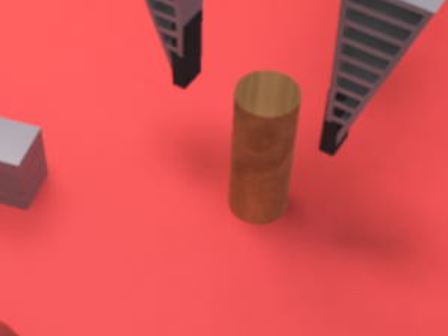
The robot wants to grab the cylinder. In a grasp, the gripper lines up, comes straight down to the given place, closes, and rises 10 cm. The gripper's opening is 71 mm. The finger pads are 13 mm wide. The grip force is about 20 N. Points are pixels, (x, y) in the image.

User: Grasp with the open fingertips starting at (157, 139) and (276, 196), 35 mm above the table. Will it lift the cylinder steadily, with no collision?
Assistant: No
